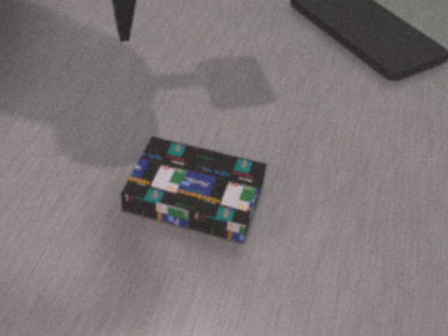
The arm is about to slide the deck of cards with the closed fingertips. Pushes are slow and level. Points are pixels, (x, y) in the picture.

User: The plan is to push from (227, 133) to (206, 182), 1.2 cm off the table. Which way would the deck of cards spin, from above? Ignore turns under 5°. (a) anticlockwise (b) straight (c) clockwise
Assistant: c
